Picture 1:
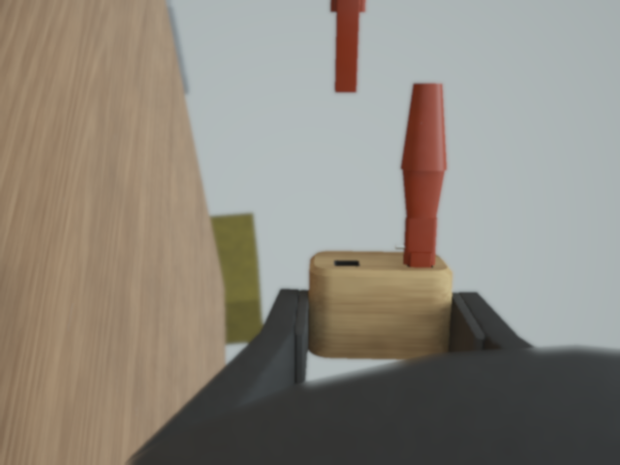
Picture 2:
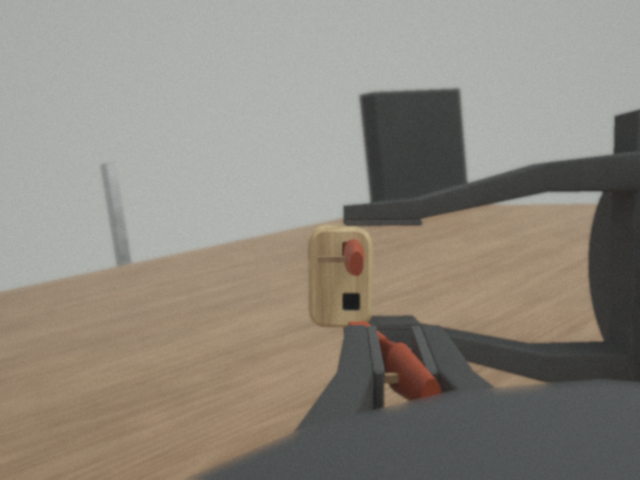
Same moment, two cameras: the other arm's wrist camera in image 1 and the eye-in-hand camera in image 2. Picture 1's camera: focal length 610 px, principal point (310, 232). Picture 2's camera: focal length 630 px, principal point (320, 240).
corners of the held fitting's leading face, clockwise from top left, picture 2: (347, 321), (365, 320), (365, 338), (347, 339)
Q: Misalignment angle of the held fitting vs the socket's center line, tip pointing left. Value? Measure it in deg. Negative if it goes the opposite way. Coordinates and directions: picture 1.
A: 0
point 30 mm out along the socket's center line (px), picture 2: (355, 321)
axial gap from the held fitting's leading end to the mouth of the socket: 3.61 cm
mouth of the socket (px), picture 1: (346, 263)
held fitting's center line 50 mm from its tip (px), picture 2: (425, 391)
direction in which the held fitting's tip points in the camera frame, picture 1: [-0.01, 0.92, 0.38]
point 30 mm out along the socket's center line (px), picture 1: (350, 121)
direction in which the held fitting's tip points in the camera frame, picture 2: [-0.17, -0.06, 0.98]
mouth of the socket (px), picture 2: (351, 301)
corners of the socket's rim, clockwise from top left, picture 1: (334, 260), (358, 260), (359, 266), (335, 266)
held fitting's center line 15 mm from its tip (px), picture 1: (347, 13)
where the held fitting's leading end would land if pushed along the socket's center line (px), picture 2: (351, 305)
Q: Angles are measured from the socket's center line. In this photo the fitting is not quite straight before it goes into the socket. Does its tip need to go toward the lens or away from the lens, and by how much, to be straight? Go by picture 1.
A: Toward the lens, 11°
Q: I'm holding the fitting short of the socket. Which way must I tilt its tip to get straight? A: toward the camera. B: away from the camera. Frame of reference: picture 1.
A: A
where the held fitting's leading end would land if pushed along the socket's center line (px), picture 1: (341, 263)
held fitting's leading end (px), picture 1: (345, 91)
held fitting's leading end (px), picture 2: (356, 330)
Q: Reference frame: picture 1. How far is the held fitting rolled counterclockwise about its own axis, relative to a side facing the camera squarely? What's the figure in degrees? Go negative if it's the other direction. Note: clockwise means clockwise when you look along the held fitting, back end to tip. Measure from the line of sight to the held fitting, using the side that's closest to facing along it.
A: +2
